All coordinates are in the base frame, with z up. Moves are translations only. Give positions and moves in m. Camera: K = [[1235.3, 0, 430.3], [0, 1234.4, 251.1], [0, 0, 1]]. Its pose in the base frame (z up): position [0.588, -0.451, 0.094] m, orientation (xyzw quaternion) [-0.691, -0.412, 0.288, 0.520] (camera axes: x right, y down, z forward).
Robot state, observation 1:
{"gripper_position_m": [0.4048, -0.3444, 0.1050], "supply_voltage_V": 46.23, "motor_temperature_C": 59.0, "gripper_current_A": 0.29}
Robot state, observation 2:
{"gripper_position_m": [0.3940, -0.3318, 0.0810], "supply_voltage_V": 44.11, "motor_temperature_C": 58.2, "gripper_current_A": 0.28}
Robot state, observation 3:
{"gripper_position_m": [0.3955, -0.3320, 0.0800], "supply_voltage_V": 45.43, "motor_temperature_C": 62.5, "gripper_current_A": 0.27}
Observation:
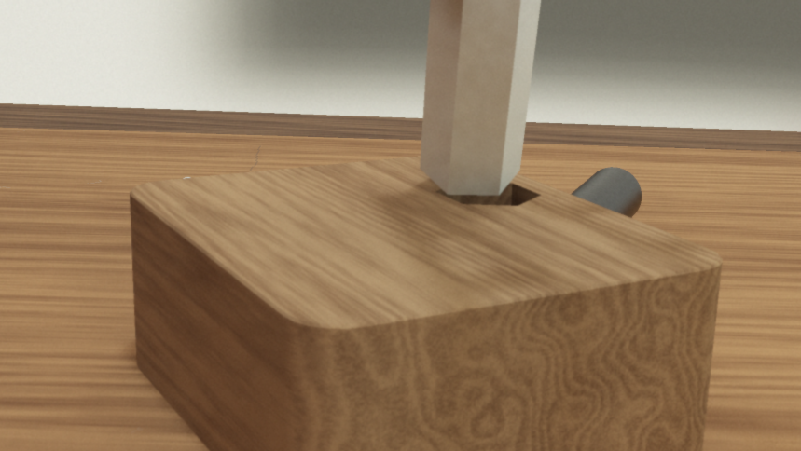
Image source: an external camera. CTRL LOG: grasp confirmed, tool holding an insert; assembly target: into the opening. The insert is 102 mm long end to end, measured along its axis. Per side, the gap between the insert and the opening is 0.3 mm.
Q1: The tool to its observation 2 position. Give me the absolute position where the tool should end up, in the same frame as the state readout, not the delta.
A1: [0.3940, -0.3318, 0.0810]
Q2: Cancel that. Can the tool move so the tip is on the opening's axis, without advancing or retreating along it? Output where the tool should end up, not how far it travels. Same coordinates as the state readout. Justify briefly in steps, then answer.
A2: Now at [0.3955, -0.3320, 0.0800]
Move by [0.0067, 0.0003, 0.0000]
x: 0.3955 + 0.0067 = 0.4022
y: -0.3320 + 0.0003 = -0.3317
z: 0.0800 + 0.0000 = 0.0800
Final answer: [0.4022, -0.3317, 0.0800]
